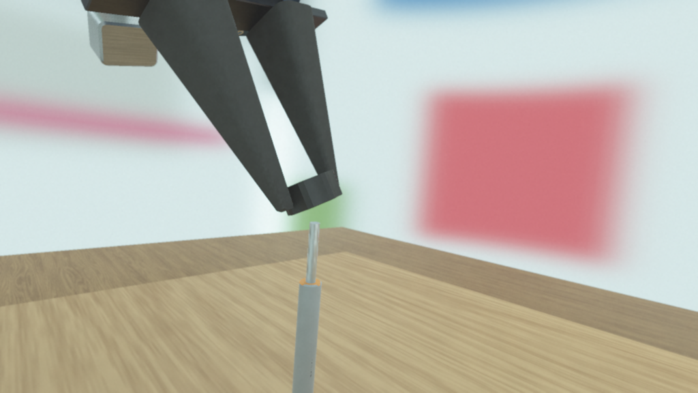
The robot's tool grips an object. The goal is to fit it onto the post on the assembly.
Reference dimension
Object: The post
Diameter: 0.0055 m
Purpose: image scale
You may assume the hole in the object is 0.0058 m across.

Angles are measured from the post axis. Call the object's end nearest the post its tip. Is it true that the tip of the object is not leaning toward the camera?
No

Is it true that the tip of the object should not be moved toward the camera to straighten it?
Yes

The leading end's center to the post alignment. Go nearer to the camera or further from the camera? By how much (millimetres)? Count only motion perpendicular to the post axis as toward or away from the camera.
Unclear from this view: somewhere between 2.0 mm nearer and 9.0 mm further. I'd look again from closer, or from another side.

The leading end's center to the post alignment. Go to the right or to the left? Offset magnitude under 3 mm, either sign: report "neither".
neither

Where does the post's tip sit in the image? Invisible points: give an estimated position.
[314, 222]

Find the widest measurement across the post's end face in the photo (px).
10 px

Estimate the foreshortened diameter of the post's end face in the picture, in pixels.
2 px

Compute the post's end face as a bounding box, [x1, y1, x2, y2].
[309, 221, 319, 224]

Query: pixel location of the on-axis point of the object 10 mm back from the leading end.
[308, 187]

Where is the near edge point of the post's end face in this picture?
[314, 224]

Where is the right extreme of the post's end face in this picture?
[319, 223]

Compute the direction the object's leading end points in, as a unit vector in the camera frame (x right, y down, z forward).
[0.37, 0.93, 0.06]

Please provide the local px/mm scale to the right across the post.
1.9

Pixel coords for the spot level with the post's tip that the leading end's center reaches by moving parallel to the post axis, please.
[314, 225]
